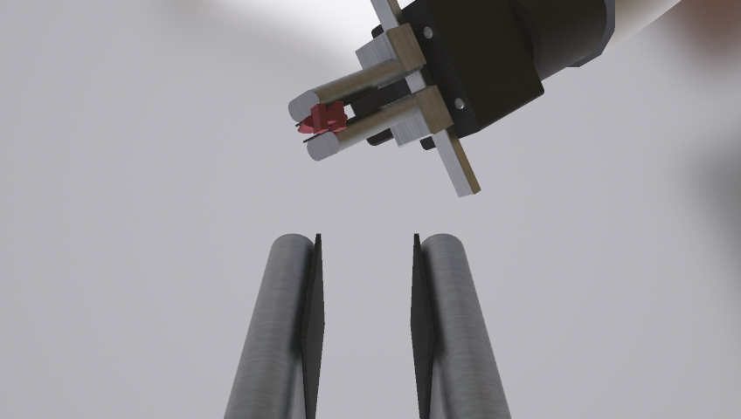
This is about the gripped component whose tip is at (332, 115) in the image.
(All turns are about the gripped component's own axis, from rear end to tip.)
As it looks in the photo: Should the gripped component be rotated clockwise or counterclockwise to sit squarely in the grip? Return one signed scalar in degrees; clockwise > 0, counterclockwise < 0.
-18
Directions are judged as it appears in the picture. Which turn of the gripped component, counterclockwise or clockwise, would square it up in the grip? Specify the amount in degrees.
18° counterclockwise
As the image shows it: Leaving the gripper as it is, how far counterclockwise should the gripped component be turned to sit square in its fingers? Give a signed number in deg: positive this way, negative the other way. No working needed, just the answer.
18
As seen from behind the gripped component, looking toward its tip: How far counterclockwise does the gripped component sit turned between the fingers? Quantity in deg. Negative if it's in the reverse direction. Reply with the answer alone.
18
